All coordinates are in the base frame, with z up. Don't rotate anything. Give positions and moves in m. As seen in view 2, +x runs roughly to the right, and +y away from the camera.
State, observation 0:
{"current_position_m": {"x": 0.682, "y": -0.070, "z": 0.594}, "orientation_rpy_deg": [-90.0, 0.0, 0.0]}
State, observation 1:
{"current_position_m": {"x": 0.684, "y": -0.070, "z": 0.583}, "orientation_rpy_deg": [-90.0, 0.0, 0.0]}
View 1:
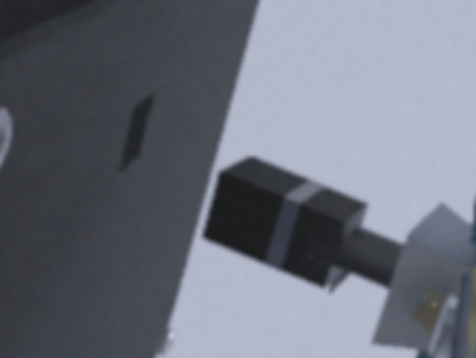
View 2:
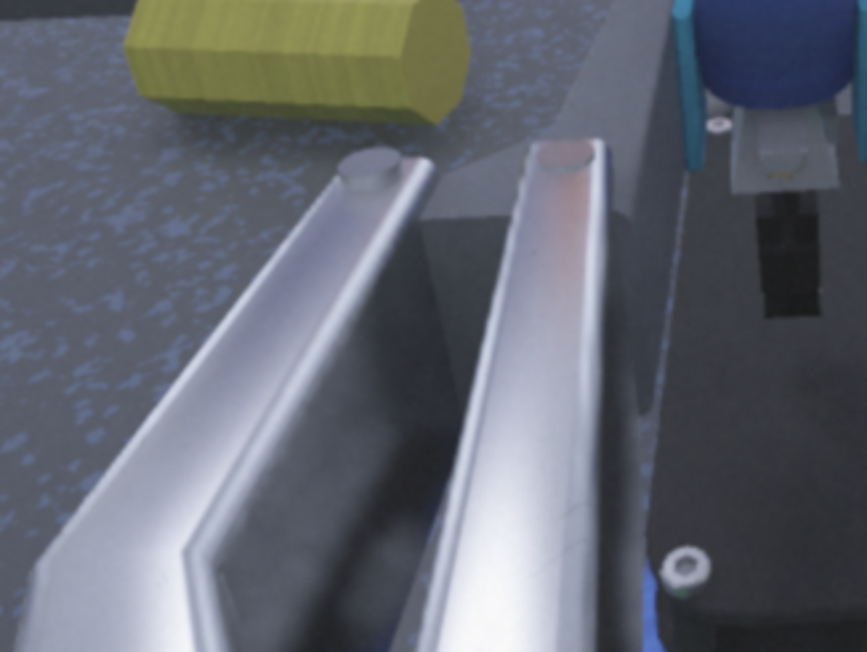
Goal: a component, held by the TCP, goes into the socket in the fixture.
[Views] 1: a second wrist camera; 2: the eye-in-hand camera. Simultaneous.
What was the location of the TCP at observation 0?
{"x": 0.682, "y": -0.070, "z": 0.594}

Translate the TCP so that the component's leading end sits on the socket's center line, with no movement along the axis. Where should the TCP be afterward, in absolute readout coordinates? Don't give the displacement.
{"x": 0.684, "y": -0.060, "z": 0.583}

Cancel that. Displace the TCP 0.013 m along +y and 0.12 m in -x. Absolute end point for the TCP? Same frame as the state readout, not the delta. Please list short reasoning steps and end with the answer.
Now at {"x": 0.684, "y": -0.070, "z": 0.583}
Move by {"x": -0.120, "y": 0.013, "z": 0.000}
x: 0.684 - 0.120 = 0.564
y: -0.070 + 0.013 = -0.057
z: 0.583 + 0.000 = 0.583
Answer: {"x": 0.564, "y": -0.057, "z": 0.583}
